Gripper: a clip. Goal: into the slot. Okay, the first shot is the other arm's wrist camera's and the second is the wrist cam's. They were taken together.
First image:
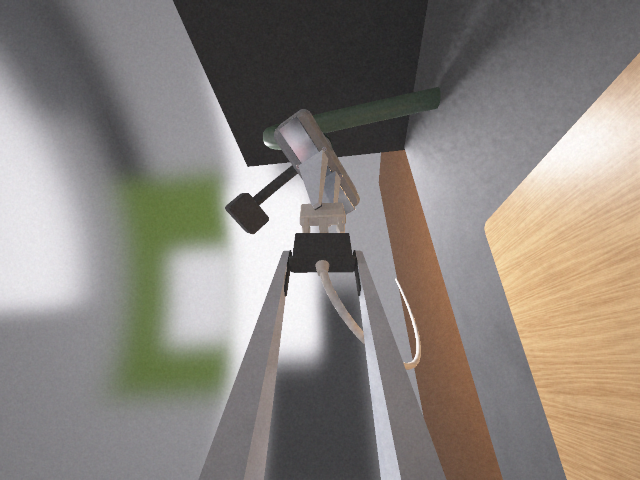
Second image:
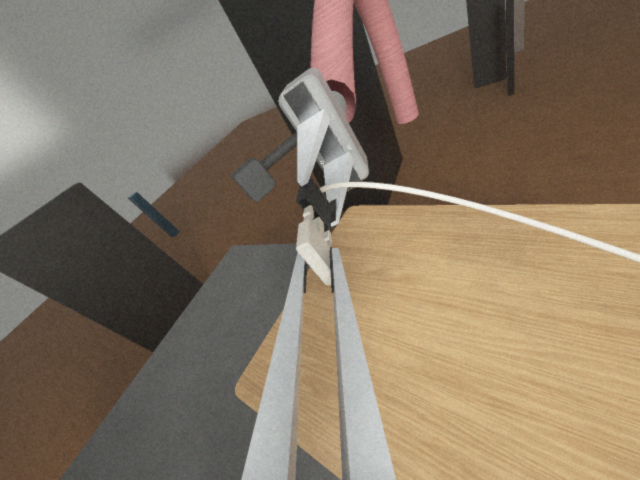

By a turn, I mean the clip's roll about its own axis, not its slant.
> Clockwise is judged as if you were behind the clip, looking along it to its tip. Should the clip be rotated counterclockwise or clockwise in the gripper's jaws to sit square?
Clockwise
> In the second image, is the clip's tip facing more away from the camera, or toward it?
Away
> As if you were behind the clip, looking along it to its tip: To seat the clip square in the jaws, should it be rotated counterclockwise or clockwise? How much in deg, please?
31 degrees clockwise
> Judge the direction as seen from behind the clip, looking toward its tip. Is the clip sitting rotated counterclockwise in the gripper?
Yes
